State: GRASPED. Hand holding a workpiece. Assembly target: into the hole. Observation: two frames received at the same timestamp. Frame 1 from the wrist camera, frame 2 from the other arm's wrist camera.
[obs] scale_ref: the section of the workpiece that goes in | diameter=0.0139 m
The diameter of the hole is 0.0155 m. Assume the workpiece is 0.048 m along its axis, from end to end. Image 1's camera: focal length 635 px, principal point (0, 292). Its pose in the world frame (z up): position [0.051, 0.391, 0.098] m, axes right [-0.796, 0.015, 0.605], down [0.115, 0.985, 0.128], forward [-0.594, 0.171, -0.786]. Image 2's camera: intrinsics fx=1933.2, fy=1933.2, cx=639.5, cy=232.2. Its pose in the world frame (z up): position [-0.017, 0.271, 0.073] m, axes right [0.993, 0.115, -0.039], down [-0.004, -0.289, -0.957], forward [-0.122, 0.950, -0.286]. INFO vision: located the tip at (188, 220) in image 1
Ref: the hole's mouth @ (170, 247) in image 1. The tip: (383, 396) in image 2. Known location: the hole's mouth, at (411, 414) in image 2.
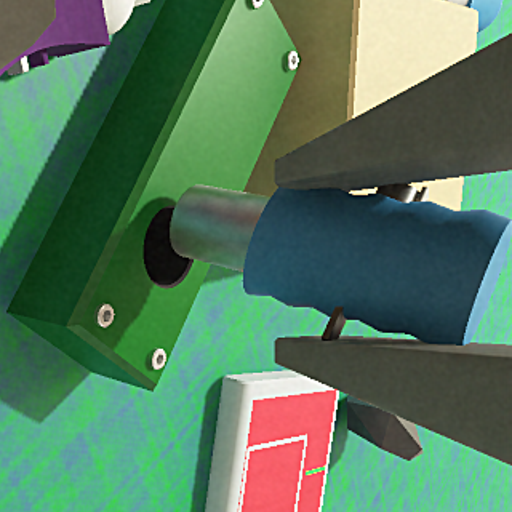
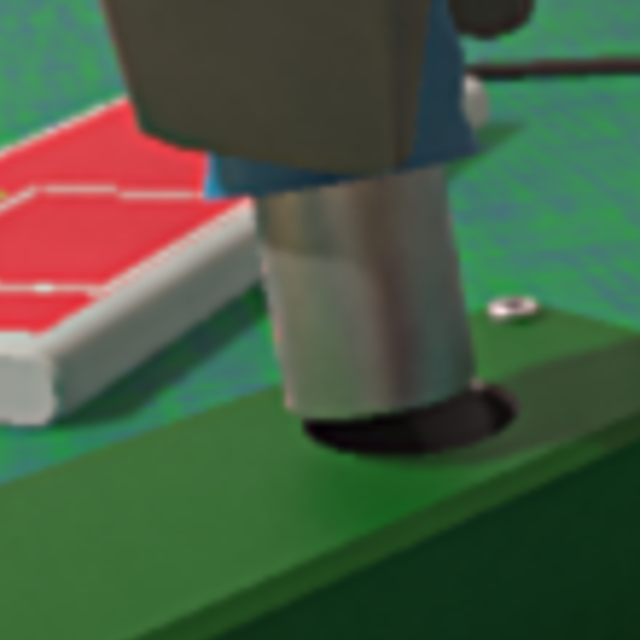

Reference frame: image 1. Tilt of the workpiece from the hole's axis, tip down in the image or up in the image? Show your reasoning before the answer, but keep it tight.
Tip at (188, 220)
30 mm back along its center line: (355, 256)
If it were straight, that would be at (350, 227)
The difference has a component of 28.2 px down in the image
At about 6.38 px/mm, that's 28.2 / 6.38 = 4.4 mm
Its back end leans asin(4.4 / 30) = 8° that way, so its tip points up in the image
So: Up
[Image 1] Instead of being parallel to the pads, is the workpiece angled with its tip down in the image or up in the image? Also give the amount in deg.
16° up
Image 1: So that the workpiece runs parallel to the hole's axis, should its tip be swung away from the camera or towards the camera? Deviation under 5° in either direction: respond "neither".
Away
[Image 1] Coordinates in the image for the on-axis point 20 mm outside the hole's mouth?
(265, 255)
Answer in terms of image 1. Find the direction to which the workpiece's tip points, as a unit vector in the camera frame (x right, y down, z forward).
[-0.70, -0.27, 0.66]
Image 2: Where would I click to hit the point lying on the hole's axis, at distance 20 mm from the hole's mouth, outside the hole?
(391, 158)
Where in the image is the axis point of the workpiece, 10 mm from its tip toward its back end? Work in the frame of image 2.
(361, 260)
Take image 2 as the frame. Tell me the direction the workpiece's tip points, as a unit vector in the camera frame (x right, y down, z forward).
[0.15, 0.98, 0.11]
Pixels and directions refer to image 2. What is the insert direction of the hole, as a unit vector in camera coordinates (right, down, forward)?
[0.04, 0.96, 0.29]
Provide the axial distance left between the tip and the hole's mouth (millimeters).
3.6
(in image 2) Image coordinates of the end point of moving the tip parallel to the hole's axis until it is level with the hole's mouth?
(387, 442)
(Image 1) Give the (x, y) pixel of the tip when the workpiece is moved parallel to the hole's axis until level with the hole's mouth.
(173, 219)
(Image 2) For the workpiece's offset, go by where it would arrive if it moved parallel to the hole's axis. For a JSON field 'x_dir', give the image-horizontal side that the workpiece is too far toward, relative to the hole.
left
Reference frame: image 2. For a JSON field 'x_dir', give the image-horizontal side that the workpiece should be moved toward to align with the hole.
right
